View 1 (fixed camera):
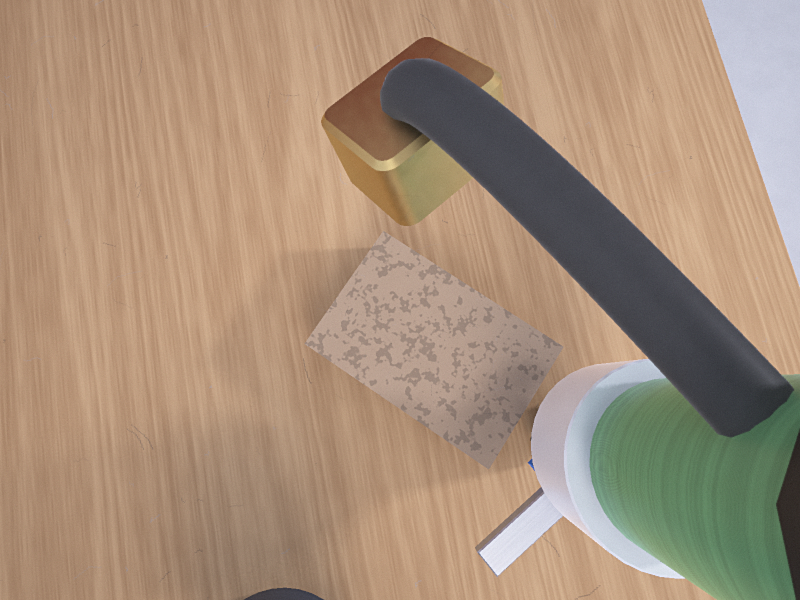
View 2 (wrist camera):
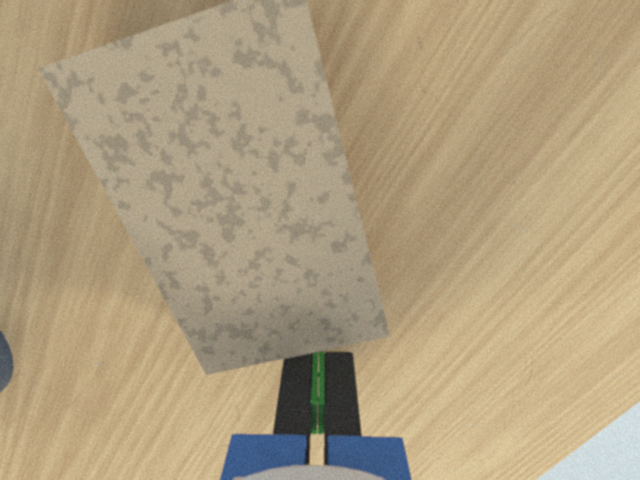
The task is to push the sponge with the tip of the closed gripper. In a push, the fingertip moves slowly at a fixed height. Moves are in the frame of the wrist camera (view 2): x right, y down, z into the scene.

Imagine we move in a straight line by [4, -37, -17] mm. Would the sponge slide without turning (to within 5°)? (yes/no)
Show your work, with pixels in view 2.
The push goes from [318, 365] to [330, 276].
In view 2, it goes mostly up.
The center of mass is at [251, 207]. Projected to the push's height, it's at [255, 200].
The push's line passes right of the center of mass.
Pushing up, right of the center of mass, turns it counterclockwise.
Answer: no

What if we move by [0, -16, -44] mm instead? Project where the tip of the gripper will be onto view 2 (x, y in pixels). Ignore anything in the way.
[318, 362]

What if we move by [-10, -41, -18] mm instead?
[290, 265]

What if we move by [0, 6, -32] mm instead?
[318, 421]

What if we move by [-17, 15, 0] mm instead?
[275, 403]
